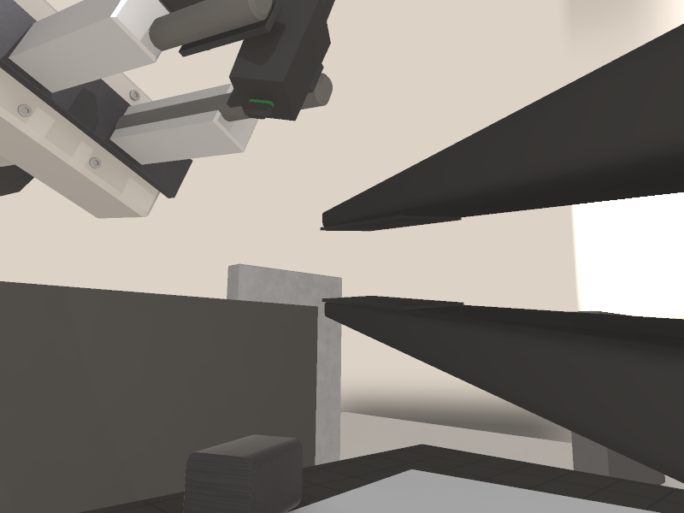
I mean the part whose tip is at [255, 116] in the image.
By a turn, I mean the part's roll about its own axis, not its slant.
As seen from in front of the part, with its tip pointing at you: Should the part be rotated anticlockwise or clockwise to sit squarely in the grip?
anticlockwise
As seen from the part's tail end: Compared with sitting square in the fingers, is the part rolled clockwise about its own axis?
no
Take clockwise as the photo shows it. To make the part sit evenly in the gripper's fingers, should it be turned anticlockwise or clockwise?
anticlockwise
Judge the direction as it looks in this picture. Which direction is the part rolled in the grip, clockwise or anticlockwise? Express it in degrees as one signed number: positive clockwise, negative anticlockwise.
22
